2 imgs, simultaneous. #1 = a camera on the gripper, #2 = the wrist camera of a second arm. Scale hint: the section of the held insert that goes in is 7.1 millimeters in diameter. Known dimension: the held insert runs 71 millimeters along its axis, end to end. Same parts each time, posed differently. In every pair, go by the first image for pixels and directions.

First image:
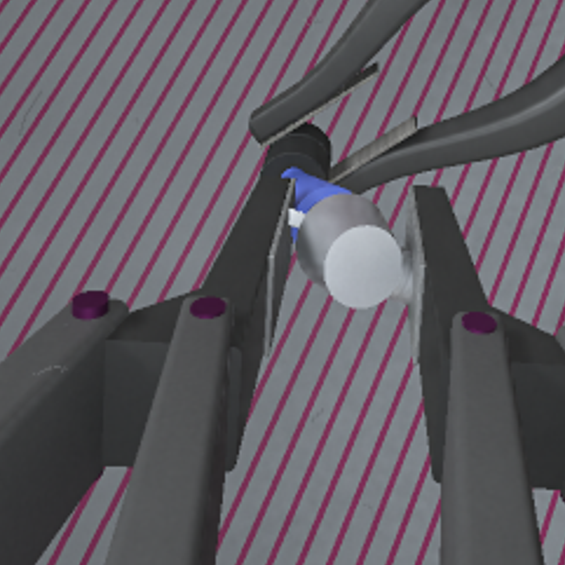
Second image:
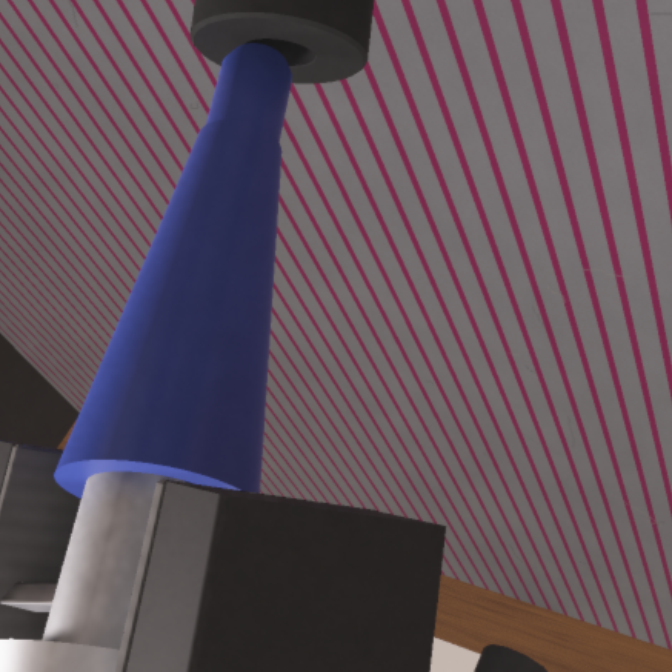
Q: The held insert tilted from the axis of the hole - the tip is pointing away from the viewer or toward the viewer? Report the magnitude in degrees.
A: away, 17 degrees
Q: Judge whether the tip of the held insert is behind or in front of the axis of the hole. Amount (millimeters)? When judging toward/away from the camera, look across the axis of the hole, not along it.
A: in front, 2 mm
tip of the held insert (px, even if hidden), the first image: (292, 180)
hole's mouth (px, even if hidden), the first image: (292, 185)
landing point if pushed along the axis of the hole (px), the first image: (293, 177)

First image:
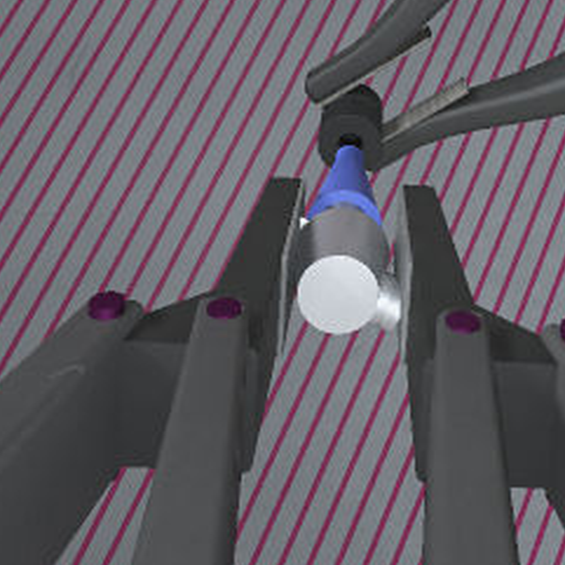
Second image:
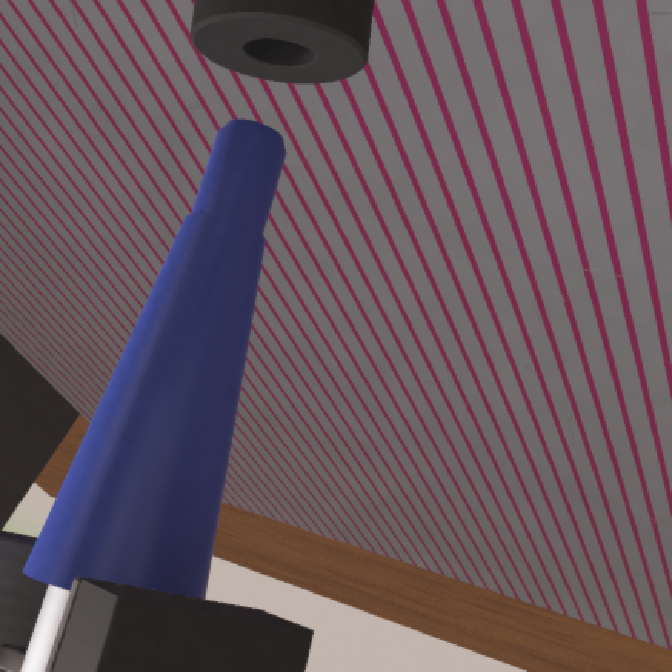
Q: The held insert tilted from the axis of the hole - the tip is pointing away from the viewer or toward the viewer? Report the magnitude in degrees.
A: away, 10 degrees
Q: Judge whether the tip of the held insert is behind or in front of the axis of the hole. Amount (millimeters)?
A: in front, 2 mm
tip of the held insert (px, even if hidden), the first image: (349, 156)
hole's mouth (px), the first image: (350, 145)
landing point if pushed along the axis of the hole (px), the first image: (350, 140)
